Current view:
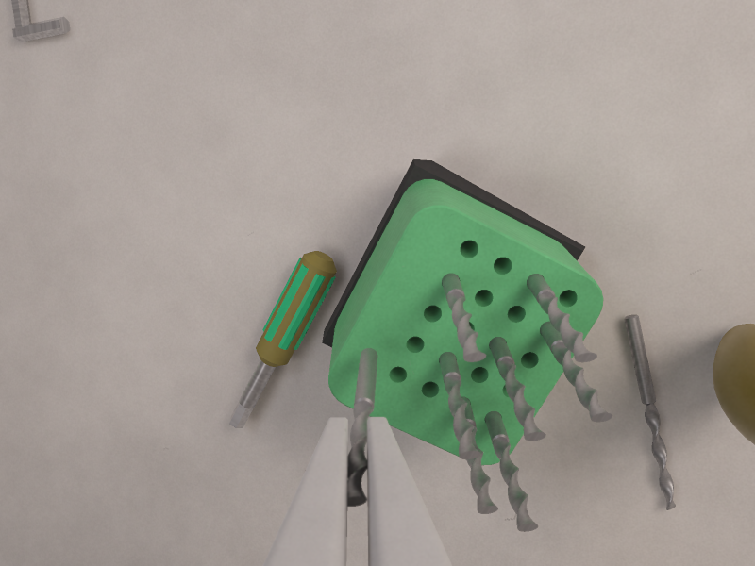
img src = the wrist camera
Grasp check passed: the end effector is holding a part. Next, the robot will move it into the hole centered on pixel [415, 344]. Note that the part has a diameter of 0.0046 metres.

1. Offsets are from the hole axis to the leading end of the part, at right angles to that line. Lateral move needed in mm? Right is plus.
12 mm
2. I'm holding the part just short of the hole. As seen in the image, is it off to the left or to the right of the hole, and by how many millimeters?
To the left, 12 mm
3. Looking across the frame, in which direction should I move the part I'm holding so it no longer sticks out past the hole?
To the right.
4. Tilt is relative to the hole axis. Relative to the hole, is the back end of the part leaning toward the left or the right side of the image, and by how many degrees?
Toward the left side, 2.1 degrees
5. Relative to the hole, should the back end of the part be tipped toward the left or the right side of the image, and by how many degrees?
Toward the right side, 2.1 degrees
